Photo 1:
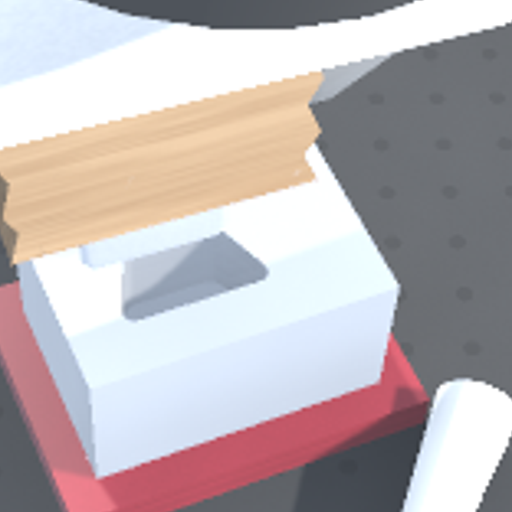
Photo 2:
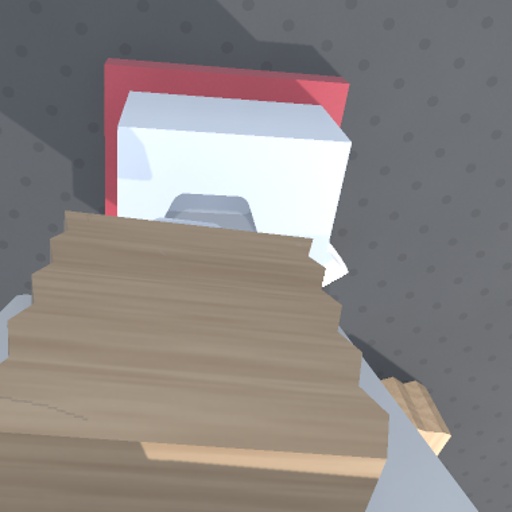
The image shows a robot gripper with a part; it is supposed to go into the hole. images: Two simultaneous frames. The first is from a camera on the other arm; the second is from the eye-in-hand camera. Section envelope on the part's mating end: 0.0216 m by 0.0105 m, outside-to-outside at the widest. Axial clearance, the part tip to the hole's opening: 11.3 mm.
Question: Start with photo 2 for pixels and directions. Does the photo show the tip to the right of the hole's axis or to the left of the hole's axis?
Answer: left

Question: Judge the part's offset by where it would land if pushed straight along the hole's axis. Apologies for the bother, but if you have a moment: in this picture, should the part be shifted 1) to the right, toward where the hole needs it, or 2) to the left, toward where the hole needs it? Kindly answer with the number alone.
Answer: 1

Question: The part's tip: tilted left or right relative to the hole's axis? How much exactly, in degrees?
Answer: 1° right

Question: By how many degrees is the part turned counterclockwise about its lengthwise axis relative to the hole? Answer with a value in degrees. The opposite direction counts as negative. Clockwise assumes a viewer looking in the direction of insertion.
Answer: -3

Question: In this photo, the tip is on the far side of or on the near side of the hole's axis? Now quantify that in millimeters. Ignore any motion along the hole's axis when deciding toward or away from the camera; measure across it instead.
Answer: 1.8 mm to the near side

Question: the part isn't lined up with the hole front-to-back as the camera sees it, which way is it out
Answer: forward, toward the camera

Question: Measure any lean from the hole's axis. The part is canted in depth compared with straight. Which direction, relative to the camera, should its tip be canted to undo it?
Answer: Toward the camera

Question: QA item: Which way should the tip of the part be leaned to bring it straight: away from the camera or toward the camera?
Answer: The tip should be leaned 2° toward the camera.
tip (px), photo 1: [146, 228]
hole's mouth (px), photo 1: [185, 270]
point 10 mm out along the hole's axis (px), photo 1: [185, 228]
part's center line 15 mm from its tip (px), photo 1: [140, 155]
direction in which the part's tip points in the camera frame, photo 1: [0.01, 0.53, 0.85]
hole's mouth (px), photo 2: [209, 218]
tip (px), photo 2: [185, 240]
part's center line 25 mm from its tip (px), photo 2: [182, 320]
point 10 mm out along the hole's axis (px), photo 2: [212, 242]
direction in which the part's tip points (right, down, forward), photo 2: [-0.04, -0.41, 0.91]
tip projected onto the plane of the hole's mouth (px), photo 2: [184, 213]
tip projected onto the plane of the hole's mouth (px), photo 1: [147, 276]

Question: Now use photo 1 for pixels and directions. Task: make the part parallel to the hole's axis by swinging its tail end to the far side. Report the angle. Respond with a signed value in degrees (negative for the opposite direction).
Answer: -2
